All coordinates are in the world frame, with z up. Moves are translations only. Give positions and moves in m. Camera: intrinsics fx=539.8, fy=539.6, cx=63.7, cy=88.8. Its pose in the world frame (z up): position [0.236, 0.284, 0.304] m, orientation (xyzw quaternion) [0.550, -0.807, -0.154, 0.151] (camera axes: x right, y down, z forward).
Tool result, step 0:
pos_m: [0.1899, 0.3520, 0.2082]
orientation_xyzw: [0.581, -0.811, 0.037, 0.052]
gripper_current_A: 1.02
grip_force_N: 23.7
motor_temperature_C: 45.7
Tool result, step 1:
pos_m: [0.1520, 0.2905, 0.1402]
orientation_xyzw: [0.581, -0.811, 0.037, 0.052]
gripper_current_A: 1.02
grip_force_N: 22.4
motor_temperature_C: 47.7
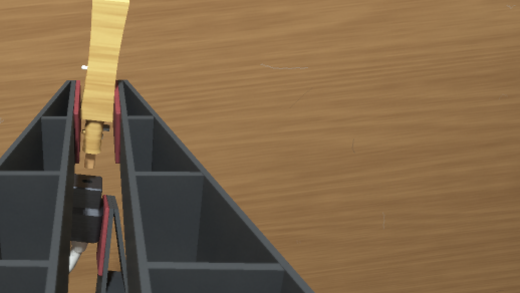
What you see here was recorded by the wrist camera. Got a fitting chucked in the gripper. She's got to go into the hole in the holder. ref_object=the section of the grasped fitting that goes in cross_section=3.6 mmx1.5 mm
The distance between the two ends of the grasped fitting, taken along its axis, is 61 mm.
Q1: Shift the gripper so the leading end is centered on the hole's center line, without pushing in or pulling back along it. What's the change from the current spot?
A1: [0.0000, 0.0001, 0.0000]

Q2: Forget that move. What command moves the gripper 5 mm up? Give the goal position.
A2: [0.1520, 0.2905, 0.1452]

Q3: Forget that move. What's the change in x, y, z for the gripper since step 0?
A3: [-0.0379, -0.0615, -0.0680]
